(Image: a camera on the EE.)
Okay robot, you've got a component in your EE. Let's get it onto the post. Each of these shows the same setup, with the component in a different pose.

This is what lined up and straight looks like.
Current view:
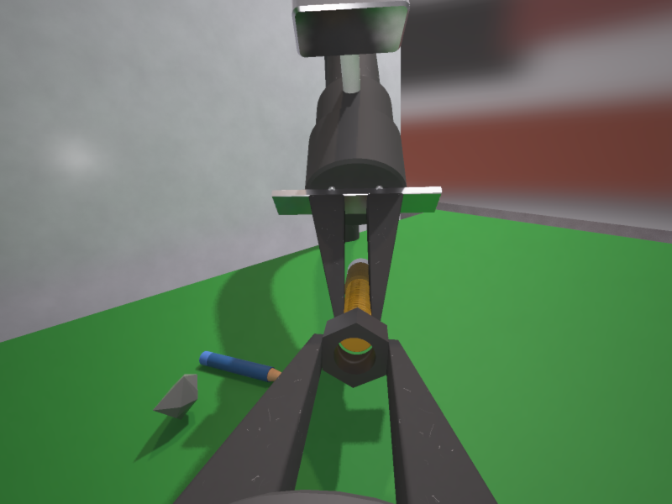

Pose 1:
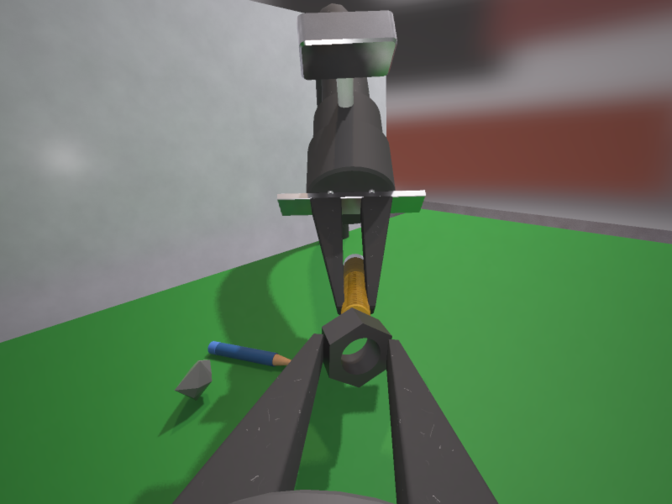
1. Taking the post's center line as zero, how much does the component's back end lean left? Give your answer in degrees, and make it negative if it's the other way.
-19
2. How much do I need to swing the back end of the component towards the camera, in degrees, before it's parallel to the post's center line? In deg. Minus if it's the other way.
2
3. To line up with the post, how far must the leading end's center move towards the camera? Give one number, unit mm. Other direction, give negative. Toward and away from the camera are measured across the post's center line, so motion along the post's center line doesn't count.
-5.9
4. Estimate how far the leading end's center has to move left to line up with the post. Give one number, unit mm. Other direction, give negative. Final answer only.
-3.2
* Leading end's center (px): [350, 338]
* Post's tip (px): [355, 318]
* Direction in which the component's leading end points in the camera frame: [-0.28, -0.30, 0.91]

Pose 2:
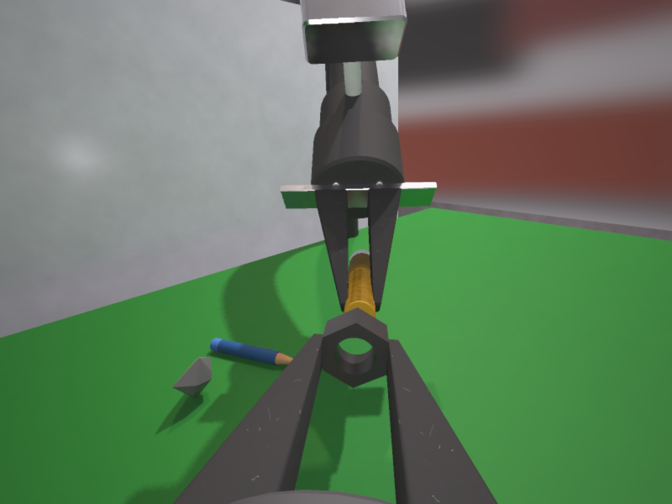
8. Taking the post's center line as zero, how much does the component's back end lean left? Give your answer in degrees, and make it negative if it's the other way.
0
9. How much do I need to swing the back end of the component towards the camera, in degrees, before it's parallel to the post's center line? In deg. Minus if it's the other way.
0
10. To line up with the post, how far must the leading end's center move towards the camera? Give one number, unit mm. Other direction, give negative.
2.1
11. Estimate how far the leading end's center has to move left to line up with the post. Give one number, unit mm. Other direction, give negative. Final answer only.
-1.4
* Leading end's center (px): [356, 337]
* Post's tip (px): [359, 315]
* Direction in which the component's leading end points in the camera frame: [0.09, -0.28, 0.96]

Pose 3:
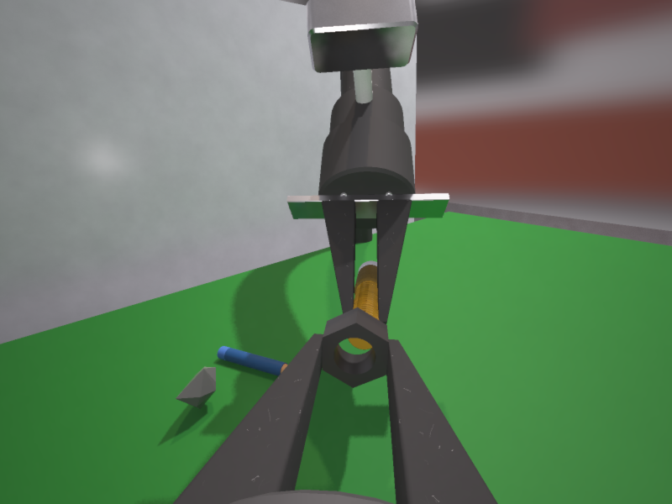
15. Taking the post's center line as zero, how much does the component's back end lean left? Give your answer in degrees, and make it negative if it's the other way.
-3
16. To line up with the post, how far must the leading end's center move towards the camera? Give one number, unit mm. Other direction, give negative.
-4.9
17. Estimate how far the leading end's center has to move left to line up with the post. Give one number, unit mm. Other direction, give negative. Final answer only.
-3.9
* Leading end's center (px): [356, 337]
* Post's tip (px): [363, 335]
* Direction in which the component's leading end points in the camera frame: [0.09, -0.28, 0.96]

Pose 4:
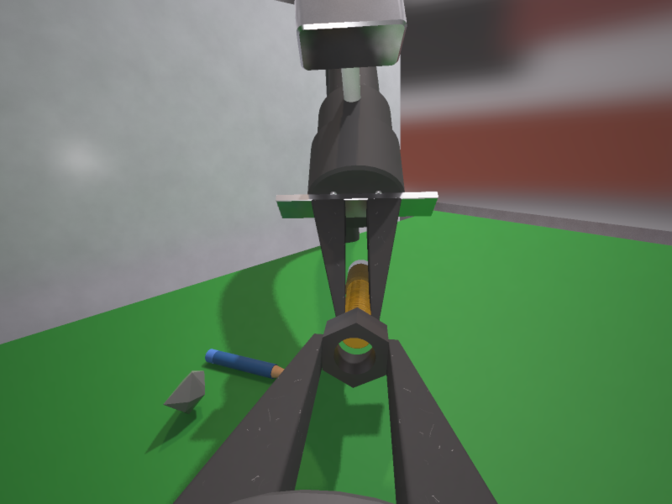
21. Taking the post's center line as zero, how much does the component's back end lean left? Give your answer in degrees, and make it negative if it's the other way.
0
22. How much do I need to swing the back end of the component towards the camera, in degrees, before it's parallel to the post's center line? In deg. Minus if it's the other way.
0
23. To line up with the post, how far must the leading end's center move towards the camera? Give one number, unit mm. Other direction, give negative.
-4.4
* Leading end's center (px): [356, 337]
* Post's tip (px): [356, 334]
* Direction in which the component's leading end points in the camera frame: [0.09, -0.28, 0.96]

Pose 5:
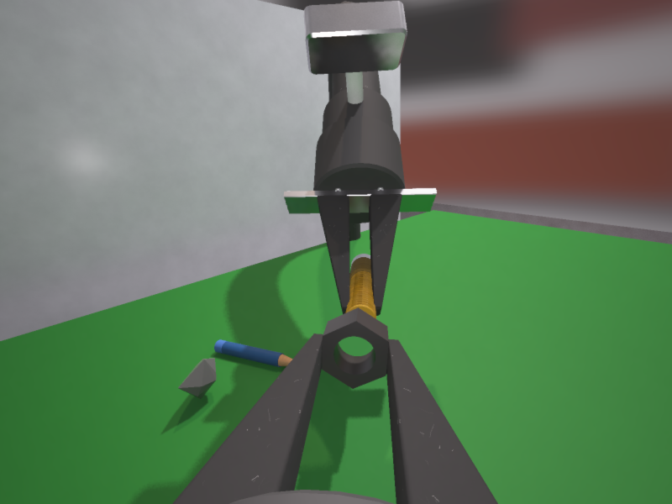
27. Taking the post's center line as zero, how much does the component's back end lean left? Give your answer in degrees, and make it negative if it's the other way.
1
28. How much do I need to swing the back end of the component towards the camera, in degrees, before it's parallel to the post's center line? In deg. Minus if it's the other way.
-3
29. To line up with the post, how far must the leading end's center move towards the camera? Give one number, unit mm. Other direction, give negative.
-1.8
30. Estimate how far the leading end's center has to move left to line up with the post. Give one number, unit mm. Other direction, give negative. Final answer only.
-1.6
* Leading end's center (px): [356, 339]
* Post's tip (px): [360, 319]
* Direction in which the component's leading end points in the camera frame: [0.11, -0.22, 0.97]

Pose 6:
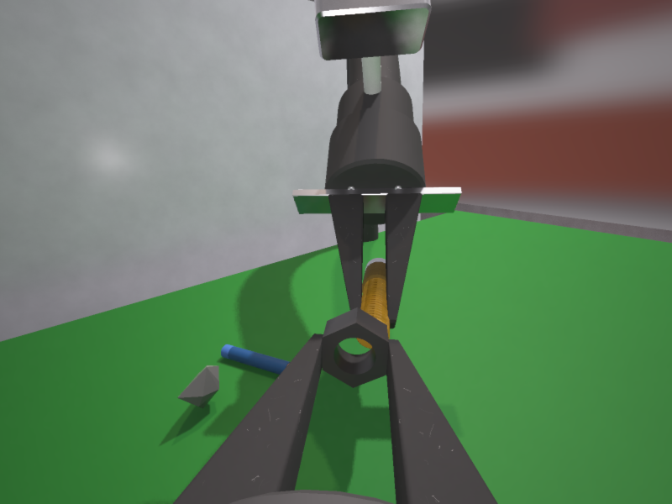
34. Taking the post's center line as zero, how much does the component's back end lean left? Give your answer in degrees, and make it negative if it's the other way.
-4
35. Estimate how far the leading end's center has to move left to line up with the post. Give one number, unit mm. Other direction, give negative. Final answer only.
-8.3
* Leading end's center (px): [356, 337]
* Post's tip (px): [372, 334]
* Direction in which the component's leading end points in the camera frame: [0.09, -0.28, 0.96]

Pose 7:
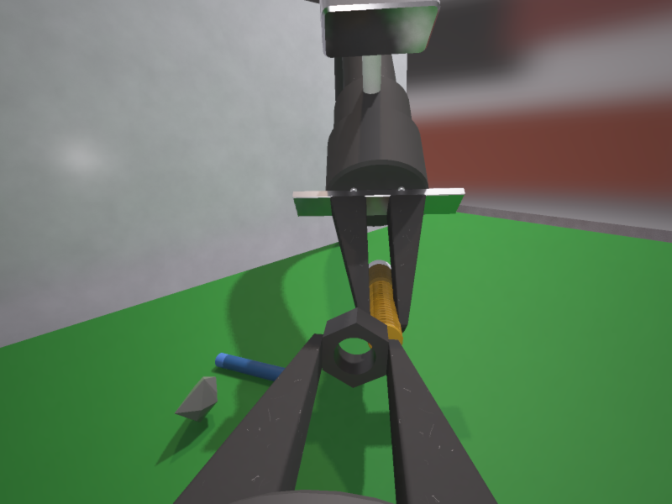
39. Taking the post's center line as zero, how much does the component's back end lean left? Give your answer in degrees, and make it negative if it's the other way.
0
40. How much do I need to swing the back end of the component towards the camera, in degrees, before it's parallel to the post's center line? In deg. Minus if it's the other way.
0
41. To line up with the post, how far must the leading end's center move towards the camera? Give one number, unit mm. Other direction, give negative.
-1.3
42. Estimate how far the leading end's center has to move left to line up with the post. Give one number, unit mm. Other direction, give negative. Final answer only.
-15.6
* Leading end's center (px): [356, 337]
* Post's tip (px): [384, 340]
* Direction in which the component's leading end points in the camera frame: [0.09, -0.28, 0.96]
